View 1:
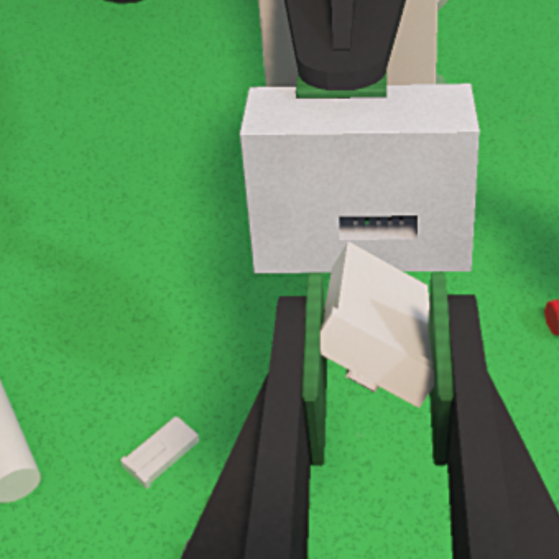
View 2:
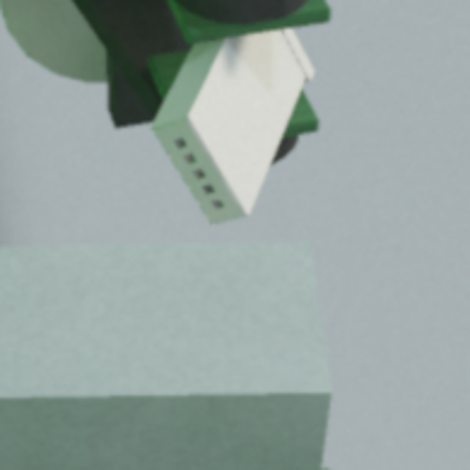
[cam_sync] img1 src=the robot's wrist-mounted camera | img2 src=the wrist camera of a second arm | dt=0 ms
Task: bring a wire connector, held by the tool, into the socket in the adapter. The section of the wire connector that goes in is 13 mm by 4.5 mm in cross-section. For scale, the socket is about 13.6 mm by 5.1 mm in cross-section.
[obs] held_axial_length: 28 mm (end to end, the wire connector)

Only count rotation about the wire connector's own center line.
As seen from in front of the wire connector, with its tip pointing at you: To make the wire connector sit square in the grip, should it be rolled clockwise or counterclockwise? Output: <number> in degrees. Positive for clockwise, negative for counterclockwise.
31
